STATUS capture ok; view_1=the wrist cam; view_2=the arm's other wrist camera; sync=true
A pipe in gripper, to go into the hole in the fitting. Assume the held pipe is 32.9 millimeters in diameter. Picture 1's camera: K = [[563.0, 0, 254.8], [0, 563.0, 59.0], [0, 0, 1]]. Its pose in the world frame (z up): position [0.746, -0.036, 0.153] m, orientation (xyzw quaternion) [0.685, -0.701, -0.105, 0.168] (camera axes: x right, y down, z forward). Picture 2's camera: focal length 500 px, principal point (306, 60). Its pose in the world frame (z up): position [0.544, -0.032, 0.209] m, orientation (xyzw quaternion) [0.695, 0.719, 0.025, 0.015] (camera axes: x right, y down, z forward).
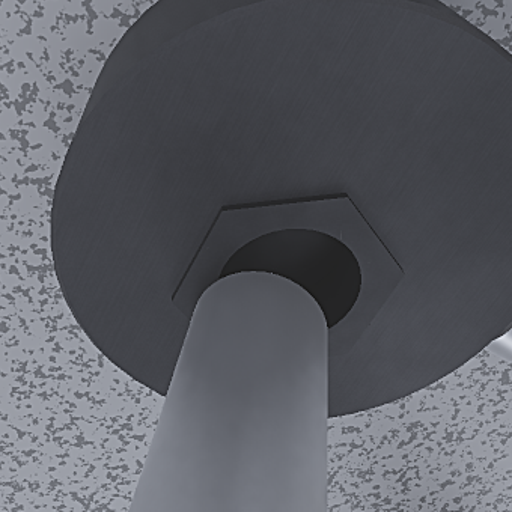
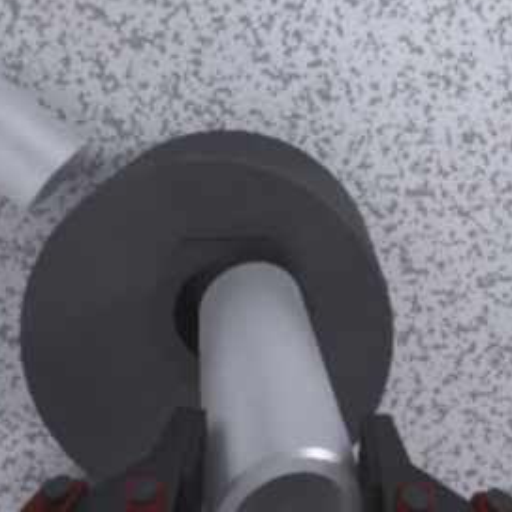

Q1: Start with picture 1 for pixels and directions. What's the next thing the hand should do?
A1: Swing the pipe's rear end 11° right and 8° away from the camera, pivoting on its leading end. Shift the pipe 8.9 mm right and 4.8 mm toward the camera. Then slide it straight in.
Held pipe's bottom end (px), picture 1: (259, 329)
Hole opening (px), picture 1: (289, 288)
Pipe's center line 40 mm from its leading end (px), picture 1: (232, 497)
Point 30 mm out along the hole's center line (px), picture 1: (311, 400)
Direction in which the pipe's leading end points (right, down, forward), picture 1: [0.12, -0.27, 0.96]
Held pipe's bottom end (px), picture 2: (251, 309)
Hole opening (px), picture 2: (228, 314)
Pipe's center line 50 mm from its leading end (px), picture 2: (276, 453)
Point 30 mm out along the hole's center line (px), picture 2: (212, 375)
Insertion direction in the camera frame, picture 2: [-0.01, -0.06, 1.00]
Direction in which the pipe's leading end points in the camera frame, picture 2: [-0.22, -0.18, 0.96]
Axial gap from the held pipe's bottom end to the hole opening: 6.6 mm
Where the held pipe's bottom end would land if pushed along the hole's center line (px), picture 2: (253, 298)
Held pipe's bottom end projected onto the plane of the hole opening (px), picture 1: (256, 308)

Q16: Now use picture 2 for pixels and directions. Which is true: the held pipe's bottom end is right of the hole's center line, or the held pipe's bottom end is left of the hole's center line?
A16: Right

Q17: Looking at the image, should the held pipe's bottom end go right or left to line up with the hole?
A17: Left
